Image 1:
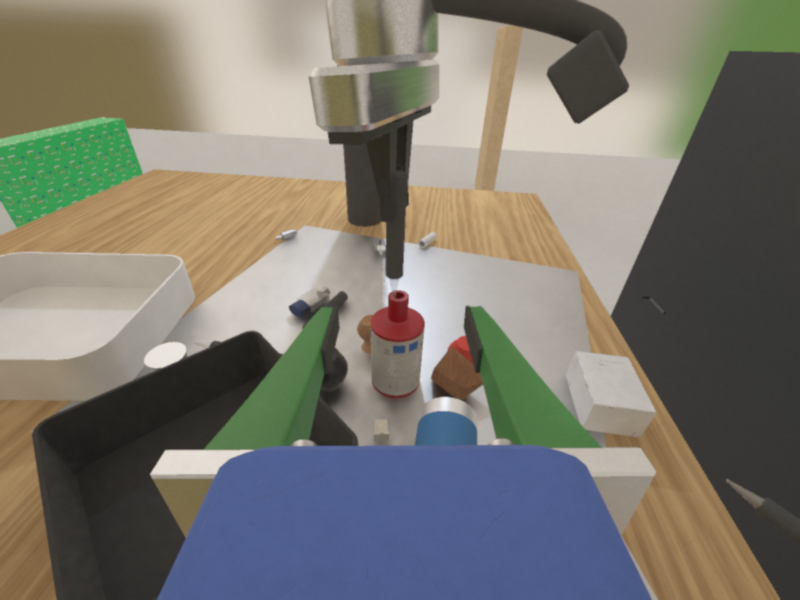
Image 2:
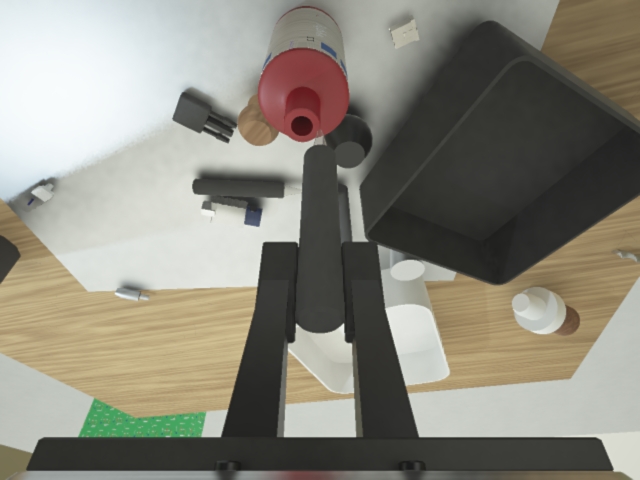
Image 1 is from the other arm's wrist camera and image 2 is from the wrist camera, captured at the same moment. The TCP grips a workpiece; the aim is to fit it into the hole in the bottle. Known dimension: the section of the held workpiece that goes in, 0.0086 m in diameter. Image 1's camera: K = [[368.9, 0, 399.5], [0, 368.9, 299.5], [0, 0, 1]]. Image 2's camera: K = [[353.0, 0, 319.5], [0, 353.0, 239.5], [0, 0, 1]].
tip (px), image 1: (393, 298)
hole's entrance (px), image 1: (398, 295)
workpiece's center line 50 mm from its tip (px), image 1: (395, 238)
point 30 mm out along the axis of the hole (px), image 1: (399, 262)
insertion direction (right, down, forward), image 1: [-0.03, 0.82, 0.57]
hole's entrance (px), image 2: (301, 126)
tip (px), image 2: (320, 131)
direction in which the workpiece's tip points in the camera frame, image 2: [0.00, -0.73, 0.68]
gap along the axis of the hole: 2.2 mm
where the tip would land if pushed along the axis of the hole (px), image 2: (320, 128)
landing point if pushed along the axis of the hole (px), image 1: (393, 300)

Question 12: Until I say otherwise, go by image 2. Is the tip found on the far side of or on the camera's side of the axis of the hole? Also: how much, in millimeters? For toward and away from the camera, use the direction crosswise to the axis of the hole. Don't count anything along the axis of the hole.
far side, 0.7 mm

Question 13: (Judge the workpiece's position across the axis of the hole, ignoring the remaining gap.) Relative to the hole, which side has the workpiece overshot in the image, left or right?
Right

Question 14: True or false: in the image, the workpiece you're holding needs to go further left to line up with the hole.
True
